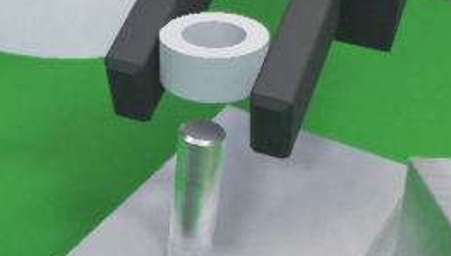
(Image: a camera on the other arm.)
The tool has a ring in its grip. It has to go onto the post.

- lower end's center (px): (212, 78)
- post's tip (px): (203, 129)
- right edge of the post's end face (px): (223, 131)
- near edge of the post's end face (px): (201, 140)
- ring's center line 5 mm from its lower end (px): (213, 54)
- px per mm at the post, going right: 5.3
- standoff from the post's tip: 9.6 mm
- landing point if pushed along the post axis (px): (208, 122)
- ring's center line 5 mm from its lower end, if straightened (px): (215, 54)
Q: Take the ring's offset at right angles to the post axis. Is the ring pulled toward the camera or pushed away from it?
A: pushed
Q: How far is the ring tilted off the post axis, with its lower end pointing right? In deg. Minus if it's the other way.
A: 4
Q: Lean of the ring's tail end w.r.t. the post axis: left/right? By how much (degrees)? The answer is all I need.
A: left, 4 deg
